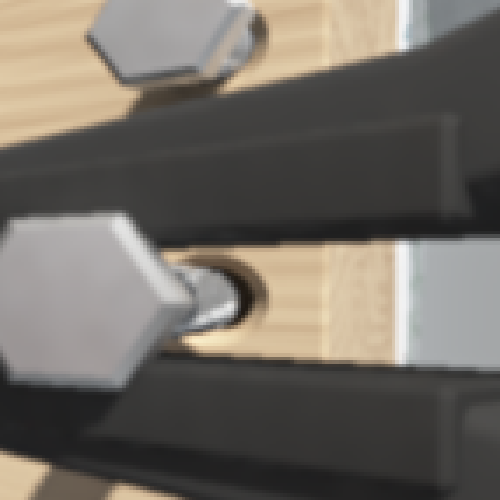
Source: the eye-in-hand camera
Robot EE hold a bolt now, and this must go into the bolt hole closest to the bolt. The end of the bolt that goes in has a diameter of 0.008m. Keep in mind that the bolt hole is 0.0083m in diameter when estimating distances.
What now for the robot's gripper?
Swing the bolt's rear end 4.0 degrees left and 2.8 degrees down in the image, pivoting on its tip. Then push it straight in.
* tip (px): (195, 301)
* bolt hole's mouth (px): (208, 299)
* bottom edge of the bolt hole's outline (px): (206, 333)
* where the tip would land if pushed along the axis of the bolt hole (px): (208, 299)
